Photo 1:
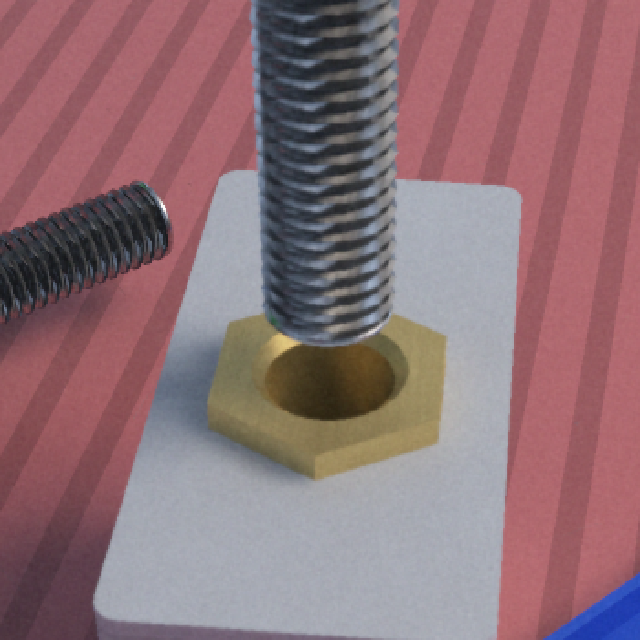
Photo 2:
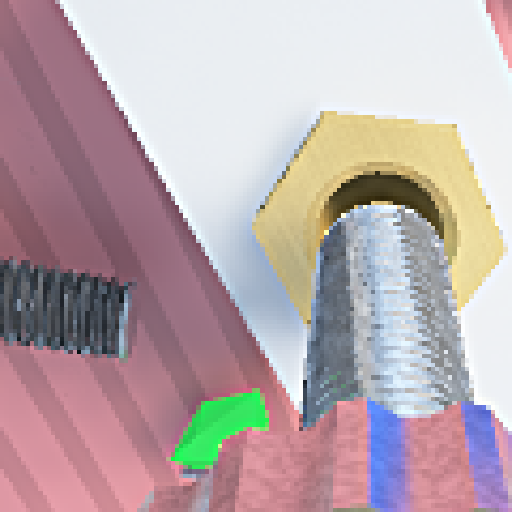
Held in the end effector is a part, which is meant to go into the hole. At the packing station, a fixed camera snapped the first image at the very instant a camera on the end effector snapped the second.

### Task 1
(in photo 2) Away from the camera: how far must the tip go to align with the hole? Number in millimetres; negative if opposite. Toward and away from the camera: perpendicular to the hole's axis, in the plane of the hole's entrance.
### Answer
0.0
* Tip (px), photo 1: (329, 309)
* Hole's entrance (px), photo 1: (330, 369)
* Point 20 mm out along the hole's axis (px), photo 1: (328, 263)
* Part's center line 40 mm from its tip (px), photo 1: (325, 74)
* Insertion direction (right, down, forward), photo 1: [-0.02, 0.76, 0.65]
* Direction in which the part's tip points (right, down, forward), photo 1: [-0.02, 0.76, 0.65]
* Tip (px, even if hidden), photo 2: (382, 265)
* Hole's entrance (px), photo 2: (381, 239)
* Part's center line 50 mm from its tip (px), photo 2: (388, 425)
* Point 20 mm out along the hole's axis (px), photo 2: (383, 286)
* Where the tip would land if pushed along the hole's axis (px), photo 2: (381, 239)
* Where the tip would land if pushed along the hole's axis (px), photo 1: (330, 369)
